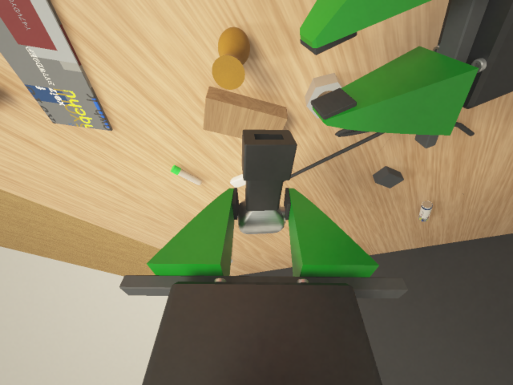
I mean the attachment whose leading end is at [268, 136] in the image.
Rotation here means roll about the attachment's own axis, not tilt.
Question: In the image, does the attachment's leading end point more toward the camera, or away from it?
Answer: toward
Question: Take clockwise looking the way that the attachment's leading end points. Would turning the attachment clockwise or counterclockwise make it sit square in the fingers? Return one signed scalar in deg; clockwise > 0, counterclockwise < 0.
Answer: -7
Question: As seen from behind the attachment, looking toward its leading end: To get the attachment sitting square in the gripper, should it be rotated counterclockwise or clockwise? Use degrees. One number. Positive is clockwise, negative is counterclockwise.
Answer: -7
